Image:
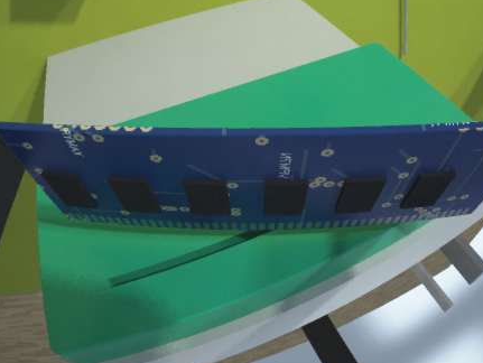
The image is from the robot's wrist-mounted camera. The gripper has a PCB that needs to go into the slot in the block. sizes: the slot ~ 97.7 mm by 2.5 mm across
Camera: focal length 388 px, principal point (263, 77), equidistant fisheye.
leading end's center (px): (273, 226)
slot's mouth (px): (303, 212)
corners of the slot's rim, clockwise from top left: (114, 276), (441, 139), (447, 145), (116, 286)
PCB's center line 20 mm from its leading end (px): (276, 183)
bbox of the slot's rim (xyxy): [114, 139, 447, 286]
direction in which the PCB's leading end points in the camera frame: [-0.01, 0.70, 0.71]
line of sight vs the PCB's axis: 22.8°
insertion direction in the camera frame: [0.05, 0.80, 0.60]
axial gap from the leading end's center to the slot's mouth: 0.5 cm
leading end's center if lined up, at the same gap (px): (303, 201)
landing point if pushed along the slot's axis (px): (273, 237)
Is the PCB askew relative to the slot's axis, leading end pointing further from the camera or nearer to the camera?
further
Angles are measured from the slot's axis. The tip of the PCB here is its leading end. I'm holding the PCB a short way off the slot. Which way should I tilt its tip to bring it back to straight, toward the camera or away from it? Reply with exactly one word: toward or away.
toward
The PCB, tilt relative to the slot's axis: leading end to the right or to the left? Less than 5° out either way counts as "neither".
neither
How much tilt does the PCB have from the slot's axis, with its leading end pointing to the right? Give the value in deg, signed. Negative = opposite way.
-3.7
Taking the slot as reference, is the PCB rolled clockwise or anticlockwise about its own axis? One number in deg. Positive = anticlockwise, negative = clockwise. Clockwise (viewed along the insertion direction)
-23.9
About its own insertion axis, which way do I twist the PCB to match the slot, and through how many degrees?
Counterclockwise, through 23.9 degrees.
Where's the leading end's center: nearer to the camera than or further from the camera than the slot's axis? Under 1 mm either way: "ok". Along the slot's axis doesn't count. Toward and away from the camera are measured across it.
nearer
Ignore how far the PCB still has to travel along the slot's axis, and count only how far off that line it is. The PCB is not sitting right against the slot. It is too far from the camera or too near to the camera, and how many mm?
Too near to the camera, by 7 mm.
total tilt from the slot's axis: 8.8°
